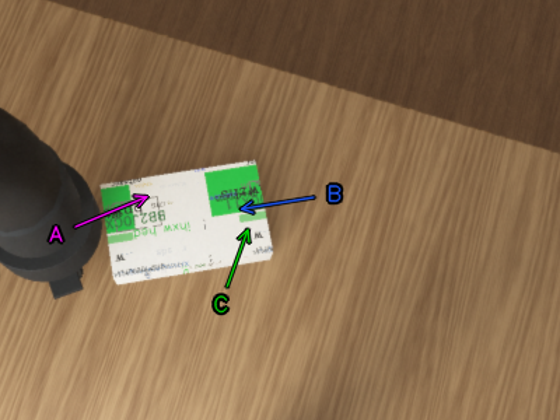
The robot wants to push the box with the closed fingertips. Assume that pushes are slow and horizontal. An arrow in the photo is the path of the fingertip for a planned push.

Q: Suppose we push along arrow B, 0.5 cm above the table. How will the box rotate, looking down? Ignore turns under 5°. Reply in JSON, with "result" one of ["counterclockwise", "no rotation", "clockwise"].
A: {"result": "no rotation"}
